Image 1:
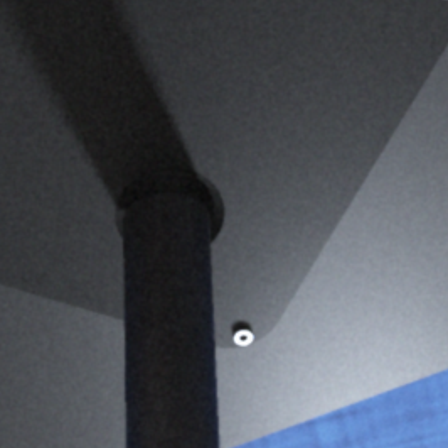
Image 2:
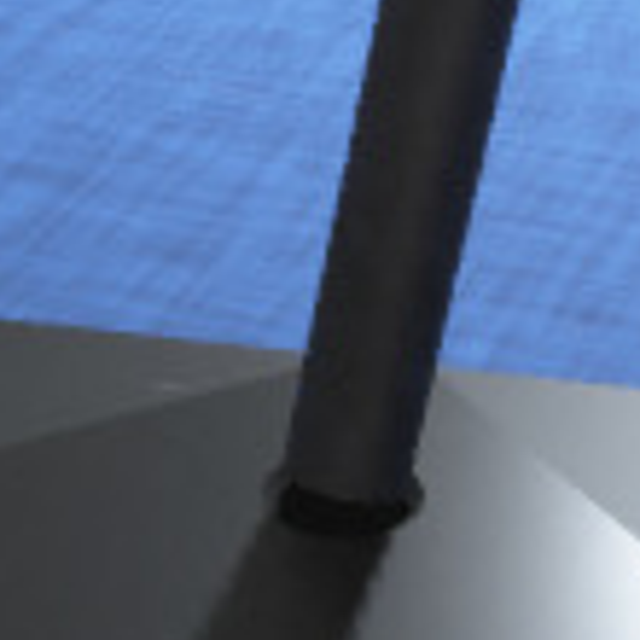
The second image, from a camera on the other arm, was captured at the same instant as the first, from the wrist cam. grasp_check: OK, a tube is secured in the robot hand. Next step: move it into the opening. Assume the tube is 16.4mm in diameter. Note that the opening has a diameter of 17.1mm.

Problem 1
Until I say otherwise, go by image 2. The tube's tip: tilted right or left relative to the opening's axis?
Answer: Left
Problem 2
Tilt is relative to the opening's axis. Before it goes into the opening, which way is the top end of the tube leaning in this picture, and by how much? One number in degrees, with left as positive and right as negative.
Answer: -11°
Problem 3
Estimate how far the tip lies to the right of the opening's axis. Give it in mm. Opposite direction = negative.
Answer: 0.1
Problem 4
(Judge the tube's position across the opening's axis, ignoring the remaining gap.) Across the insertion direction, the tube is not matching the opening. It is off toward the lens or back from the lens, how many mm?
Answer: Toward the lens, 1.0 mm.
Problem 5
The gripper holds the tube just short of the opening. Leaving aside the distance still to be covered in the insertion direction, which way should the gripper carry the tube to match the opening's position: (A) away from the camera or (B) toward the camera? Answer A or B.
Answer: A
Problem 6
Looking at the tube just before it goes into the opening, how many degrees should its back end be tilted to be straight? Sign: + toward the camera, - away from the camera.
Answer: +15°
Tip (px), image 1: (166, 220)
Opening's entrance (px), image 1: (169, 215)
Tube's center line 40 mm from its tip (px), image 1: (171, 410)
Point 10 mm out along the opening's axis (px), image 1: (171, 247)
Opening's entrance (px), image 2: (342, 493)
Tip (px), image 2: (344, 480)
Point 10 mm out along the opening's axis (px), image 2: (344, 425)
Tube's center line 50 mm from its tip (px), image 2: (431, 85)
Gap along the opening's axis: 2.7 mm
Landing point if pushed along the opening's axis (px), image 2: (343, 498)
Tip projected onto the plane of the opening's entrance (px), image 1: (165, 212)
